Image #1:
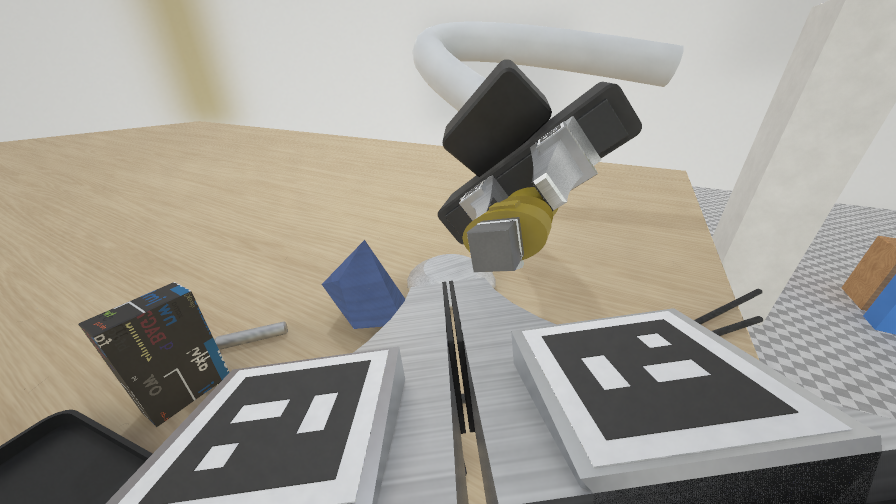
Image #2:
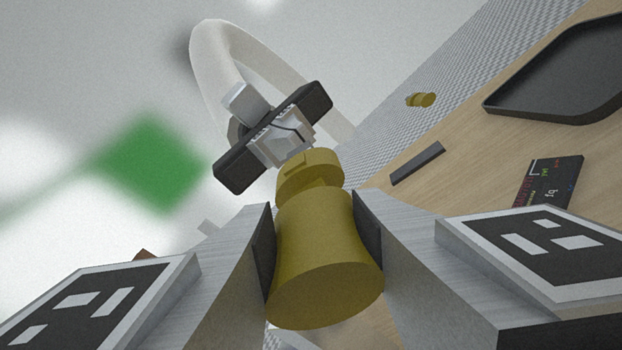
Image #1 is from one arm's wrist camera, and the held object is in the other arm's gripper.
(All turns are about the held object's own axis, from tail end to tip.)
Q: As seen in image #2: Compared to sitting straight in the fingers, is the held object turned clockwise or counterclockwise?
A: counterclockwise
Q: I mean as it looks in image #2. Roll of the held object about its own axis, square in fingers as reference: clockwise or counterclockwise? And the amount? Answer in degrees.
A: counterclockwise, 26°
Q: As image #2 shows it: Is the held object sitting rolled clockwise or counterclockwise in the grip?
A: counterclockwise
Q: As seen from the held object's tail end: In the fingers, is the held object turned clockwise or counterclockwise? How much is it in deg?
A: counterclockwise, 26°
